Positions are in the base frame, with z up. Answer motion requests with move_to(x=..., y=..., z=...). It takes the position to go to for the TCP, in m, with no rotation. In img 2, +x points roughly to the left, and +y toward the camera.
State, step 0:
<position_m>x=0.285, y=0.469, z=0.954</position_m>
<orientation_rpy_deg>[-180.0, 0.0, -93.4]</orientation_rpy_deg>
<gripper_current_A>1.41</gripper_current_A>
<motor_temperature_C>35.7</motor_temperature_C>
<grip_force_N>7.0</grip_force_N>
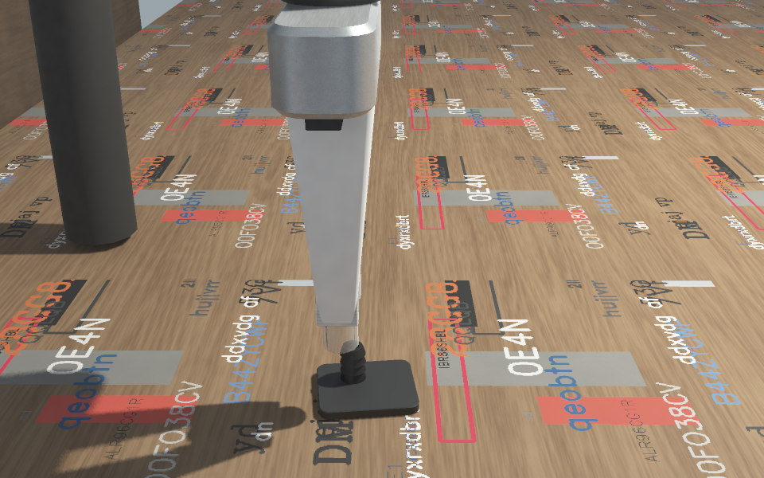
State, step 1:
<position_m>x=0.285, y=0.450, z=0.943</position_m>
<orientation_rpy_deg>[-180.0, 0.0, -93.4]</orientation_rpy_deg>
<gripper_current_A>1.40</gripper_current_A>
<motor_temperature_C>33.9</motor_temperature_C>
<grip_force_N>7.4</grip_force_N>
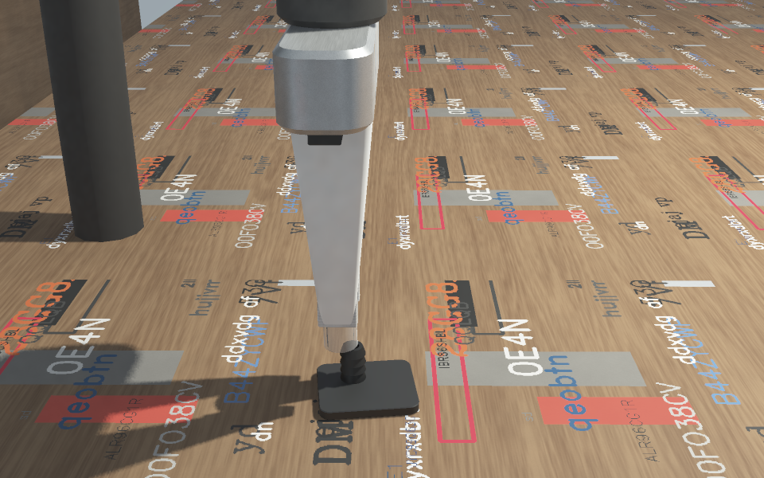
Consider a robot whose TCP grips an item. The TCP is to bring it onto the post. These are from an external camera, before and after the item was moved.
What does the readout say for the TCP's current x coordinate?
0.285
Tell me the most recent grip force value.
7.4 N
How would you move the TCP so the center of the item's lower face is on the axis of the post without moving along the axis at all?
move_to(x=0.279, y=0.451, z=0.943)
